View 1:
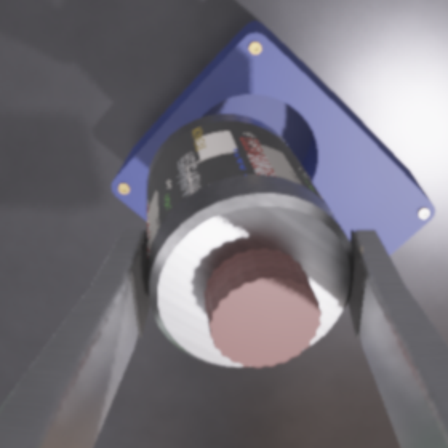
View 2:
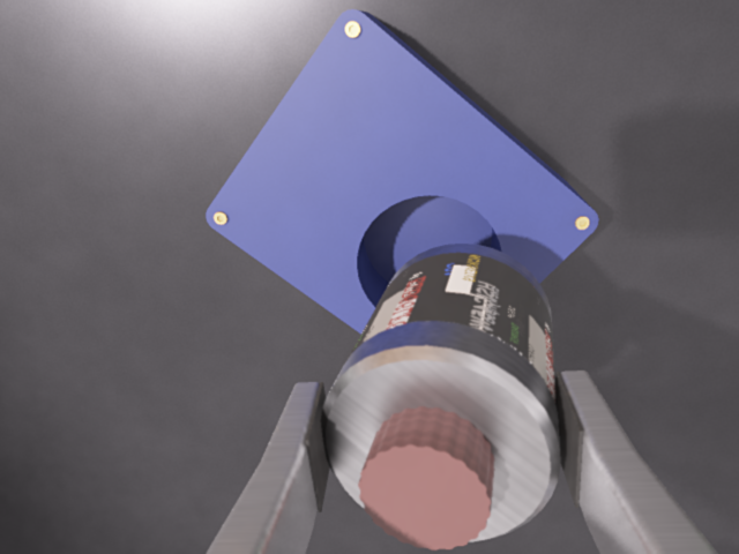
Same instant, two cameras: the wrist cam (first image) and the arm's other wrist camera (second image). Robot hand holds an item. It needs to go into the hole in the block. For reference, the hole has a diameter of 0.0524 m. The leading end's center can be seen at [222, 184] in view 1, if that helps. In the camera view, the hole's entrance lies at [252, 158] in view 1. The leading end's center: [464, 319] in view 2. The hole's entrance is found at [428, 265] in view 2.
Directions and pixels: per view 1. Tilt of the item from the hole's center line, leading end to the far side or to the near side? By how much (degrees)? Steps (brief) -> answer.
Leading end at [222, 184]
50 mm back along its center line: [247, 264]
If it were straight, that would be at [211, 262]
The difference has a component of 1.4 px to the far side
At about 3.31 px/mm, that's 1.4 / 3.31 = 0.4 mm
Its back end leans asin(0.4 / 50) = 0° that way
So: 0 degrees

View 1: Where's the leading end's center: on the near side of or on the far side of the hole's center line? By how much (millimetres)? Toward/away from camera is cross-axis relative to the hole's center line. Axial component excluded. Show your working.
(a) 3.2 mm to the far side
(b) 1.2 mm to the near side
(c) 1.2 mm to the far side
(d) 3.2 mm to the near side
View 1: leading end at [222, 184], hole at [252, 158]
View 2: leading end at [464, 319], hole at [428, 265]
Let g be the gap along the axis, d the offset away from view 1's camera, and s the offset to the right in view 1
s ≈ -10.2 mm
In view 1 it looks 8.8 mm out along the axis: 0.36 g + 0.93 d + 0.06 s = 8.8
In view 2 it looks 17.1 mm out along the axis: 0.39 g - 0.92 d - 0.07 s = 17.1
Solving: g = 34.4 mm, d = -3.2 mm
So: d

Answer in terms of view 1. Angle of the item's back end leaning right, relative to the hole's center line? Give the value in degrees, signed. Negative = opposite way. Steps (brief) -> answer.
Leading end at [222, 184]
50 mm back along its center line: [247, 264]
If it were straight, that would be at [211, 262]
The difference has a component of 35.7 px right
At about 3.9 px/mm, that's 35.7 / 3.9 = 9.2 mm
Its back end leans asin(9.2 / 50) = 11° that way, so its leading end points left
So: 11
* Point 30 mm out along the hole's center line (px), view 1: [252, 189]
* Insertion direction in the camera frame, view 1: [0.00, -0.44, 0.90]
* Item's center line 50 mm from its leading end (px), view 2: [441, 419]
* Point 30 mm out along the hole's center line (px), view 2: [431, 303]
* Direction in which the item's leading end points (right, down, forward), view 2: [0.25, -0.39, 0.88]
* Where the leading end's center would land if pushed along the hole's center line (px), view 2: [457, 273]
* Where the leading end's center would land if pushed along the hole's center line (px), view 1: [227, 149]

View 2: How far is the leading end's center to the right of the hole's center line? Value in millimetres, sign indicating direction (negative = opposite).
9.7

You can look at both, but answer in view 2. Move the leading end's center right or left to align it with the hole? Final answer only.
Left
